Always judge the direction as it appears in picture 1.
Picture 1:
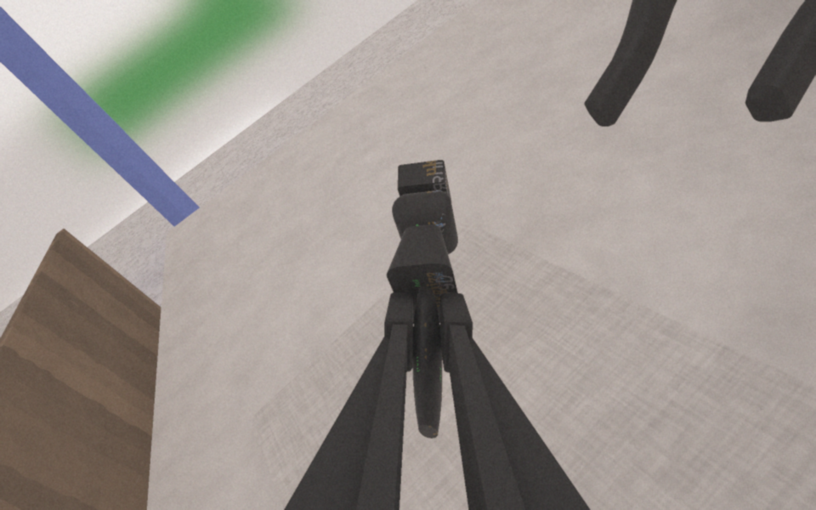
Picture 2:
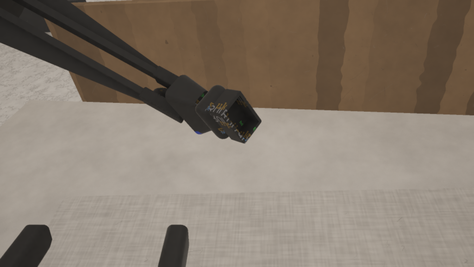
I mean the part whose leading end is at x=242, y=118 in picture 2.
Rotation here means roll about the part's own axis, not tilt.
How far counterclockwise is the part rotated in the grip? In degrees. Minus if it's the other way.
10
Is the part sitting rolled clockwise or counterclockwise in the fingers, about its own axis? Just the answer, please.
counterclockwise
